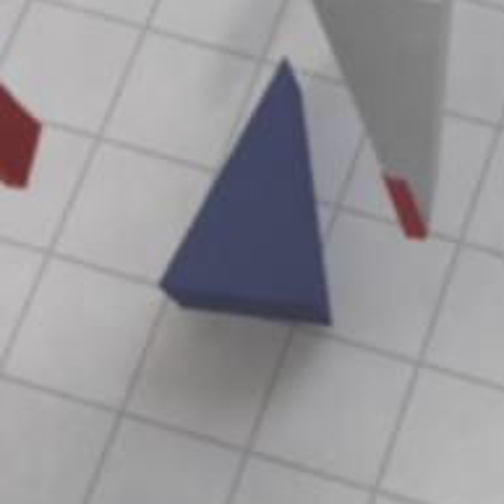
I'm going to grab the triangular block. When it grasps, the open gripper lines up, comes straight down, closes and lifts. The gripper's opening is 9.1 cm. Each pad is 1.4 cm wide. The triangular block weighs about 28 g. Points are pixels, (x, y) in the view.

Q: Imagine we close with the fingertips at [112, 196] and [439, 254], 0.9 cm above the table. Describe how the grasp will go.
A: It's held firmly, and lifts cleanly.
